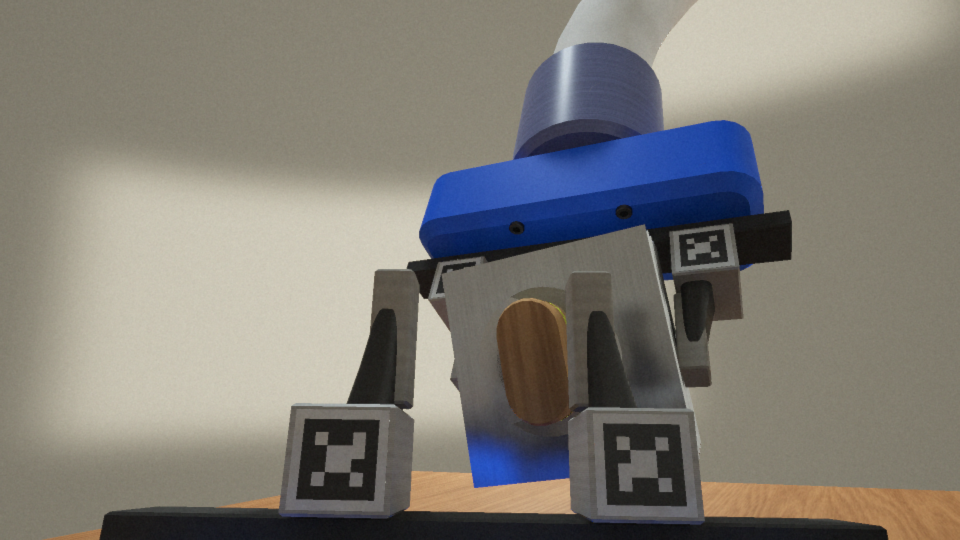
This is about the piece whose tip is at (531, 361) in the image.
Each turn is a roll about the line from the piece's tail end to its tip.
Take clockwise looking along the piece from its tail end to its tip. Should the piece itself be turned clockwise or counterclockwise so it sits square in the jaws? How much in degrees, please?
counterclockwise, 6.4°
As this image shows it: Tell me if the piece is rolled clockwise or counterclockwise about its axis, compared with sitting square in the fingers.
counterclockwise
